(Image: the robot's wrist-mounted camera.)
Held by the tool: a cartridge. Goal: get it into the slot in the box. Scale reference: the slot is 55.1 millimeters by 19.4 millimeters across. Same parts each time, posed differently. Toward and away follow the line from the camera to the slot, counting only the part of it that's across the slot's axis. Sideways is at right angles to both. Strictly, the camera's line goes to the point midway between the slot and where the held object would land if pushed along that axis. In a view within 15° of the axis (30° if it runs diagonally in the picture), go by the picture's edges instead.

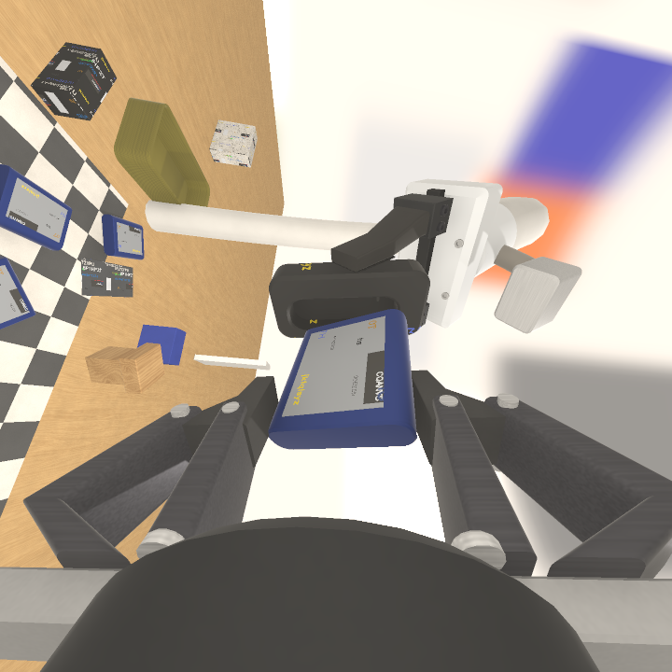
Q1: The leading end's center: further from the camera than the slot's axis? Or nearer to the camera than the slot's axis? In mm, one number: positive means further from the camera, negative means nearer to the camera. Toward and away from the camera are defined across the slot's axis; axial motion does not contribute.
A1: 0.9

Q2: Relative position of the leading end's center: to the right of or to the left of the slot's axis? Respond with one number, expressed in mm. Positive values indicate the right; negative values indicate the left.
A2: 4.7

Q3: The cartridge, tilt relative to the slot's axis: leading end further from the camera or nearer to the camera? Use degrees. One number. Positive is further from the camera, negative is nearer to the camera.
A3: -3

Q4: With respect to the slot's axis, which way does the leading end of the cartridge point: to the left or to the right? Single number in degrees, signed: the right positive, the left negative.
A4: 8

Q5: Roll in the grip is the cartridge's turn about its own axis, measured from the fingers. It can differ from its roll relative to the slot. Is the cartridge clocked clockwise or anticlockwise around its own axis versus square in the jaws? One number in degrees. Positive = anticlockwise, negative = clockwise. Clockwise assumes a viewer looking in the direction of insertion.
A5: 19

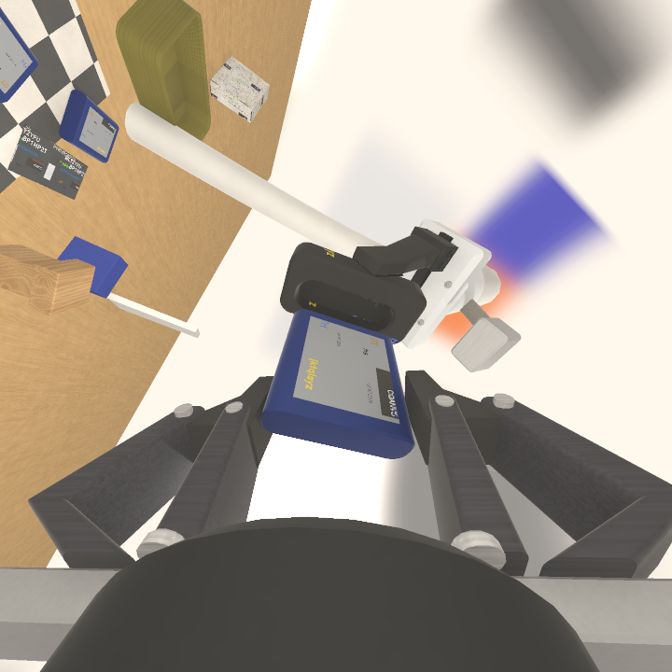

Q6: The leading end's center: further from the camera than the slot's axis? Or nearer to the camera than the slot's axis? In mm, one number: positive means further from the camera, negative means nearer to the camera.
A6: 0.5

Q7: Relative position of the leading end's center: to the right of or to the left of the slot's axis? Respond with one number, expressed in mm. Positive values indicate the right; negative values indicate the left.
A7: -1.2

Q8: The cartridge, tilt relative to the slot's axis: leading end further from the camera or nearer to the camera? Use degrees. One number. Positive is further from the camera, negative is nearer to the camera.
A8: 0

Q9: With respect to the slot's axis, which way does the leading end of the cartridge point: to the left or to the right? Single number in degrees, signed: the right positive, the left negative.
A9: 0

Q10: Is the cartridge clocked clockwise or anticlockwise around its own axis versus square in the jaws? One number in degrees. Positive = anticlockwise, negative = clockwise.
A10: -25

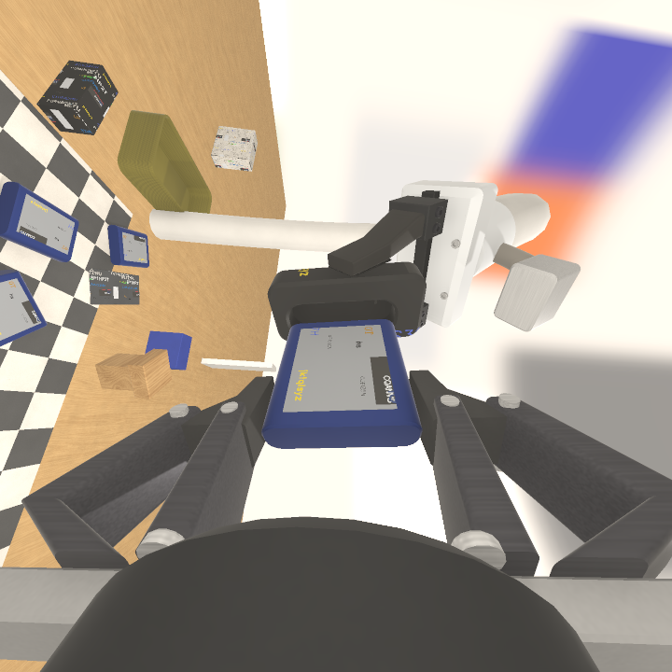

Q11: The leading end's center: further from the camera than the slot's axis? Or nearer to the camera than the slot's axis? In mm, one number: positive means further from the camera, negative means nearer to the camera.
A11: 0.0

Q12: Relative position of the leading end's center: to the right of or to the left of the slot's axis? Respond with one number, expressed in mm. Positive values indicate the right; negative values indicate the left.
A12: 0.0

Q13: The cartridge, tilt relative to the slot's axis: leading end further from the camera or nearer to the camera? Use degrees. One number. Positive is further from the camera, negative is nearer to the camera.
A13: 0

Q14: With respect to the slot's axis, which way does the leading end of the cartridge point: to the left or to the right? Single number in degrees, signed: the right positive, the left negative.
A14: 0

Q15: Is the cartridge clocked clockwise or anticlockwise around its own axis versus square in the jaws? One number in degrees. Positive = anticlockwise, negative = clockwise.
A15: 0

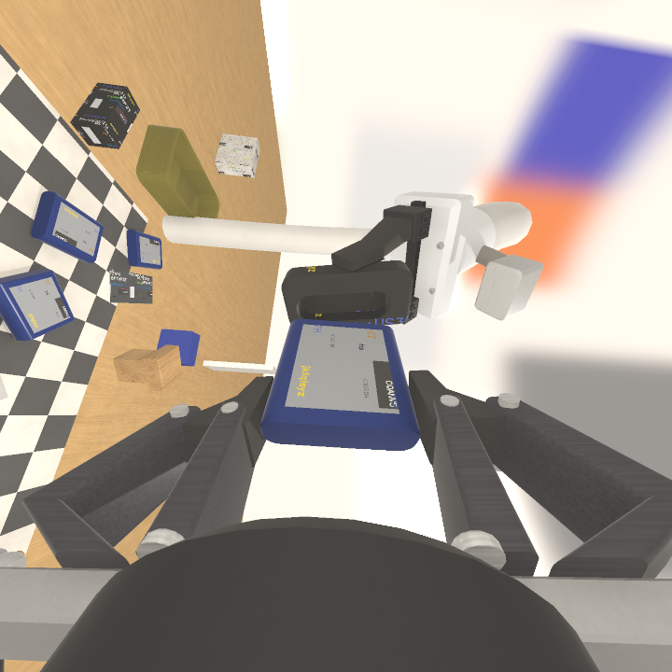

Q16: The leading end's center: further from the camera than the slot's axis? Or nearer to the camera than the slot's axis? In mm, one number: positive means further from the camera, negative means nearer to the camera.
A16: -7.5

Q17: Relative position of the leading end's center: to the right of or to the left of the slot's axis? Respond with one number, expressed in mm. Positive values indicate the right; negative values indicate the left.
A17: -0.6

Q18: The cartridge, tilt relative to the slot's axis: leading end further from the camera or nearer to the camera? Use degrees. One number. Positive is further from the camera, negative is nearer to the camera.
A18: 0

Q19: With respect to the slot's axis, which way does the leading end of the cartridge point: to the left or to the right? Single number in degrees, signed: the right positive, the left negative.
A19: 0

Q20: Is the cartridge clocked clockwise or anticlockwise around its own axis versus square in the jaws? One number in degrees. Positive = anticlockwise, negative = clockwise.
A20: -9

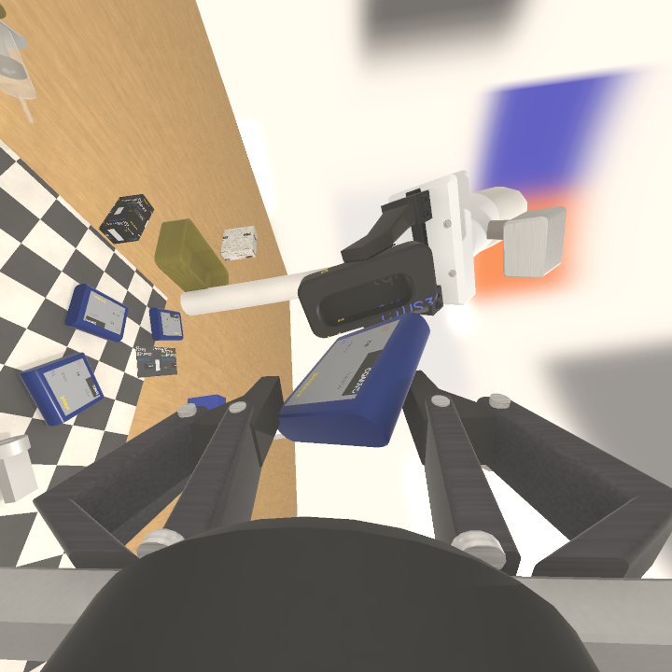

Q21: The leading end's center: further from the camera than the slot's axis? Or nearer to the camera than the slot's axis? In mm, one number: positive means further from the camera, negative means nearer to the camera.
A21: 7.1

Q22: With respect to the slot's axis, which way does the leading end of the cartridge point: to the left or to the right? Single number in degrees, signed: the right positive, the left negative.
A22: 32

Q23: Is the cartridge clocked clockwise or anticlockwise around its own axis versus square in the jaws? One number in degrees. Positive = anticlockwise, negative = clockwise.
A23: 33

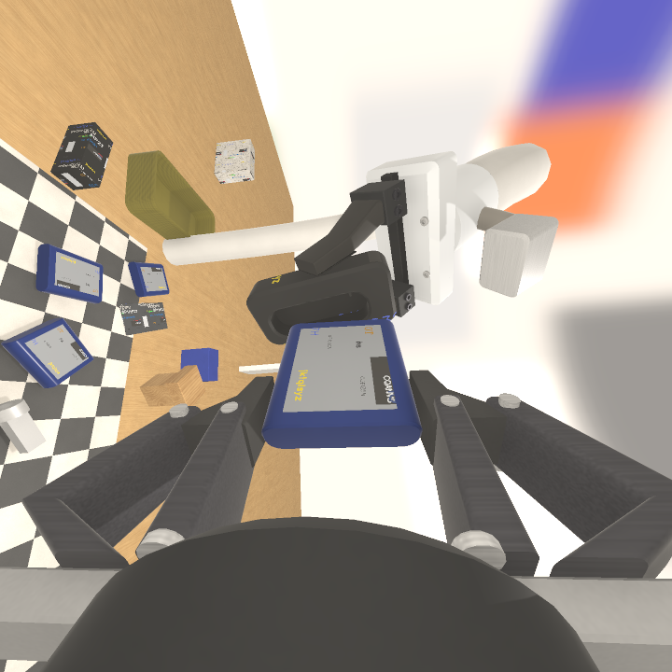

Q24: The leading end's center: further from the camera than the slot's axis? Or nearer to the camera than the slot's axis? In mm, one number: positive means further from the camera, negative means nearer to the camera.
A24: -4.2

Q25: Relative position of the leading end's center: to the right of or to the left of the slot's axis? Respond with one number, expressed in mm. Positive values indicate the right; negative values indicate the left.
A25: 12.0

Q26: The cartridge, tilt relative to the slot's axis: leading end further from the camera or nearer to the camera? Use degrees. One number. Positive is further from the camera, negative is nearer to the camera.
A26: 2

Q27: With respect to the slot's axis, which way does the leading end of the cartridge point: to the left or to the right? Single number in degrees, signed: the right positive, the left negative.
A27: 1

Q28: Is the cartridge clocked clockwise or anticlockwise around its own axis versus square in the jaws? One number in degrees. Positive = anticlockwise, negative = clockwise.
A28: 0

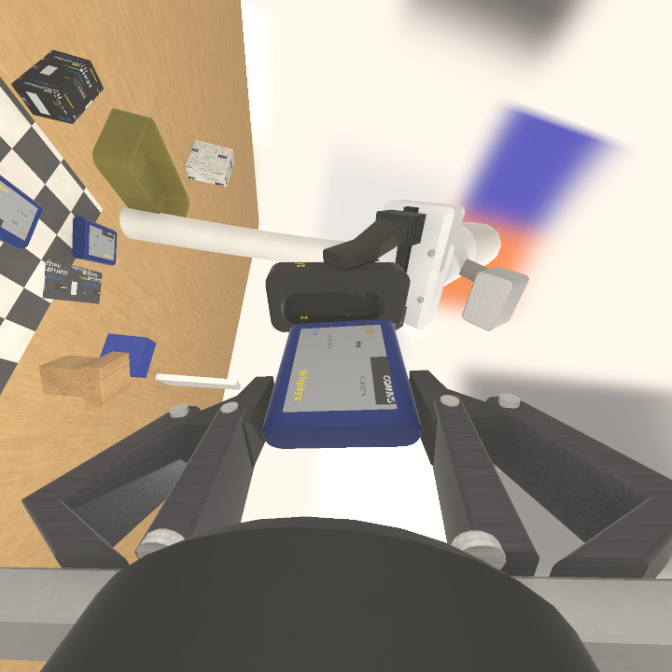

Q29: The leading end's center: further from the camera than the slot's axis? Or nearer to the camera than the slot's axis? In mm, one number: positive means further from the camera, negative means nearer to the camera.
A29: 0.5

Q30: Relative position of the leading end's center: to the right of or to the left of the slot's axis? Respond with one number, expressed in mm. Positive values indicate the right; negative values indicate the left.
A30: 2.6

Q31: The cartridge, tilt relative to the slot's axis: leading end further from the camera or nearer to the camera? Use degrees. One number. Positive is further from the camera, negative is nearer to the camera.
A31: -4

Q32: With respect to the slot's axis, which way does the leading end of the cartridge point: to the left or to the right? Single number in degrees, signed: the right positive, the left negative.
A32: 5

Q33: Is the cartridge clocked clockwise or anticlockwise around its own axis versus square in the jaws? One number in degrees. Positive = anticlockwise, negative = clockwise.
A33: 0

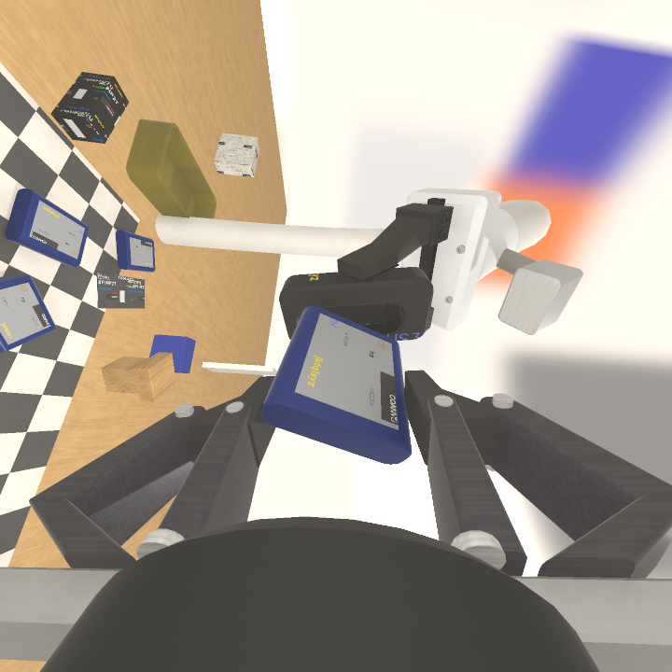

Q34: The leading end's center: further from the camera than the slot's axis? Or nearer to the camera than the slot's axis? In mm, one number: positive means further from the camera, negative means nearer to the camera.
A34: -2.8

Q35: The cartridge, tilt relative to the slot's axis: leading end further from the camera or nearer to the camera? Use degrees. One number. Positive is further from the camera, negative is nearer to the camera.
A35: 0

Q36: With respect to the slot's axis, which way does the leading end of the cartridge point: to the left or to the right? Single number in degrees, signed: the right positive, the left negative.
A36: 6

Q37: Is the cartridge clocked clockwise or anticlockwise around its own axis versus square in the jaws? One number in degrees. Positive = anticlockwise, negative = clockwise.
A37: -28
